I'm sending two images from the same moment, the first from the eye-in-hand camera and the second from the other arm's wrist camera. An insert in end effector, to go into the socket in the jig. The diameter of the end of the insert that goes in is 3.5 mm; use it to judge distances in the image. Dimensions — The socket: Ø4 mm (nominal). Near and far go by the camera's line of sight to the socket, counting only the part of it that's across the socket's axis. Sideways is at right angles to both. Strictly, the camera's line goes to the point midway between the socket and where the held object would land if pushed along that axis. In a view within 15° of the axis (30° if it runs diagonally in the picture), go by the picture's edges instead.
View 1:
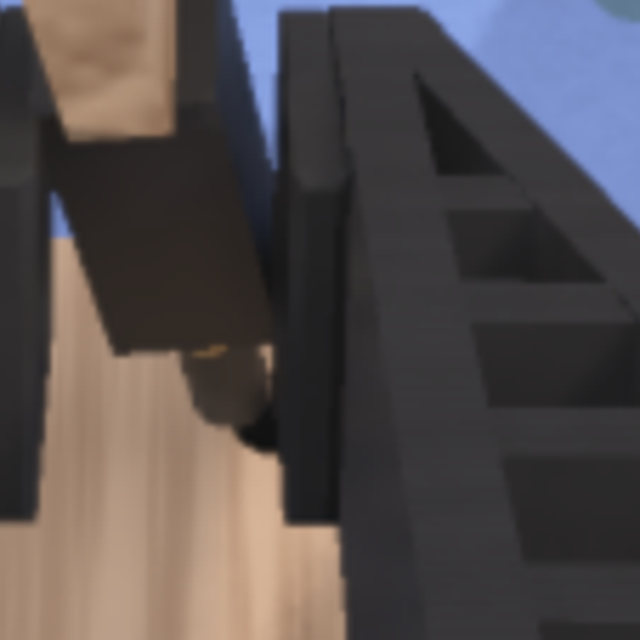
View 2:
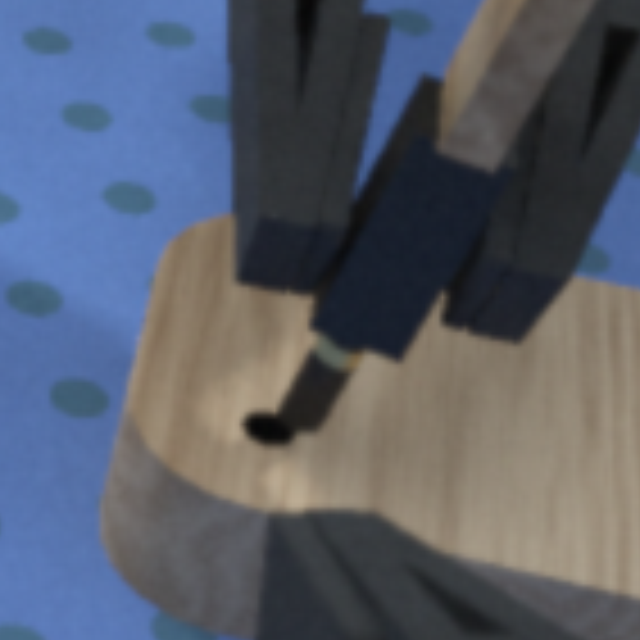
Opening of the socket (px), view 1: (274, 414)
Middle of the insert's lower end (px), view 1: (232, 393)
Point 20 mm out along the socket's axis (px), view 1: (292, 167)
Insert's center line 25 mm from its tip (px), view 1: (136, 66)
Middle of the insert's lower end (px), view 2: (299, 417)
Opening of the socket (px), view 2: (268, 428)
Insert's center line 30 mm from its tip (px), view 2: (484, 91)
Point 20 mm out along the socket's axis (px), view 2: (335, 210)
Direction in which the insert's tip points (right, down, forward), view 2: [-0.22, 0.68, 0.70]
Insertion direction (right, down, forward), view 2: [-0.07, 0.73, 0.68]
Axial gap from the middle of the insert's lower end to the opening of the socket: 1.7 mm
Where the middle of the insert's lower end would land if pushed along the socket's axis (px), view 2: (294, 435)
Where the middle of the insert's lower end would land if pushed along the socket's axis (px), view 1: (231, 412)
